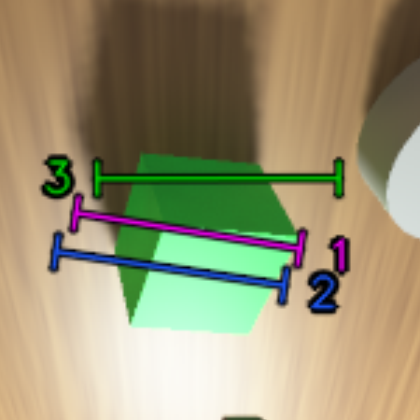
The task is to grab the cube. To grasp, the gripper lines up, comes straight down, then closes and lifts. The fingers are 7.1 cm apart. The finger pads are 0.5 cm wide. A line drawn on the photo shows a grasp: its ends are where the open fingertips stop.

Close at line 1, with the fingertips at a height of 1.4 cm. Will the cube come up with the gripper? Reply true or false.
true
